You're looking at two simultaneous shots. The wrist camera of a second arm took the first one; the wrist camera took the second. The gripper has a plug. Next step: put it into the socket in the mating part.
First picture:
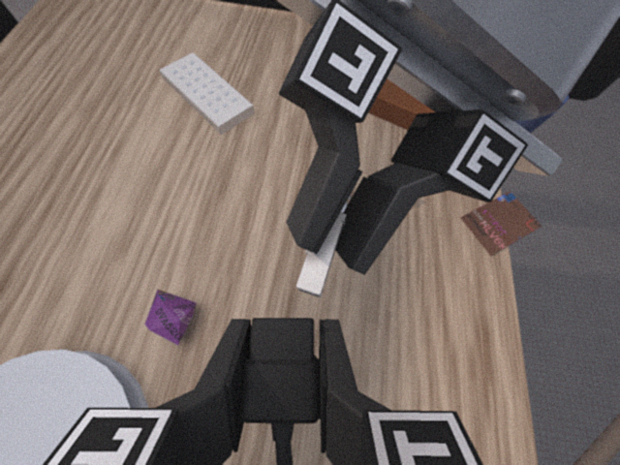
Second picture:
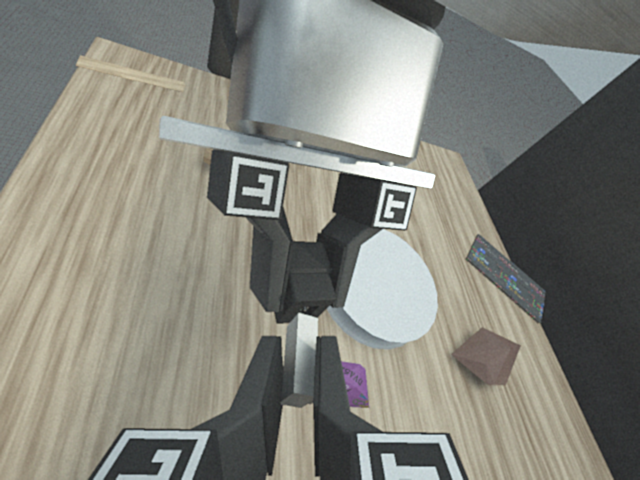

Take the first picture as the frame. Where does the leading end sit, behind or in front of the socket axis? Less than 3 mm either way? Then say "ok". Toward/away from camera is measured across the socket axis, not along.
In front
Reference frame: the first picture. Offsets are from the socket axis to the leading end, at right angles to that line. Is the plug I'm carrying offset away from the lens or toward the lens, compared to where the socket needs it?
It's offset toward the lens.
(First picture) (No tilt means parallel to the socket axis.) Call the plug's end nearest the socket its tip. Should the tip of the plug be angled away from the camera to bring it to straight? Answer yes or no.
no
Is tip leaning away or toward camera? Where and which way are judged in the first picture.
away
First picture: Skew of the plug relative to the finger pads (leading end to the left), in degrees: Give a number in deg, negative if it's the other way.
0
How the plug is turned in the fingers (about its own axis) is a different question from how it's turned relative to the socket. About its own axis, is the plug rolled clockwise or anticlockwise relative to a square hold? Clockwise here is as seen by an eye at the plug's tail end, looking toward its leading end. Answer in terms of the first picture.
Clockwise
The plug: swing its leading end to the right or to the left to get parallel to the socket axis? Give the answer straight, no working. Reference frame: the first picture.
Right
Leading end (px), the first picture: (308, 292)
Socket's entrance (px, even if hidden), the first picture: (285, 319)
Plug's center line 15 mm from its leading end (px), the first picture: (325, 242)
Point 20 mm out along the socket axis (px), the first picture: (287, 253)
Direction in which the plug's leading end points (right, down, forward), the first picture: [-0.32, 0.91, -0.27]
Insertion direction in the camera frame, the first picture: [-0.01, 0.94, -0.34]
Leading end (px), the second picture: (302, 321)
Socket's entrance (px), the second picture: (305, 312)
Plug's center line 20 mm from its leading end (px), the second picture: (298, 388)
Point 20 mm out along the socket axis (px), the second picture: (320, 370)
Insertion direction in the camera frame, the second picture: [-0.25, -0.80, 0.55]
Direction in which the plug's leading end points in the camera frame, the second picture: [0.02, -0.71, 0.71]
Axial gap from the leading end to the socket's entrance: 6.6 mm
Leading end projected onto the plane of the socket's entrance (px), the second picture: (297, 302)
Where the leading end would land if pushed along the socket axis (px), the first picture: (308, 318)
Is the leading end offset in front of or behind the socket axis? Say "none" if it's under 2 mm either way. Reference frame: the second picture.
In front
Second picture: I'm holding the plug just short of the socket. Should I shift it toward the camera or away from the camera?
I should shift it away from the camera.
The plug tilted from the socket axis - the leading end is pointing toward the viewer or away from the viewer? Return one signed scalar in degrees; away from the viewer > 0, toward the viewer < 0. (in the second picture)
12
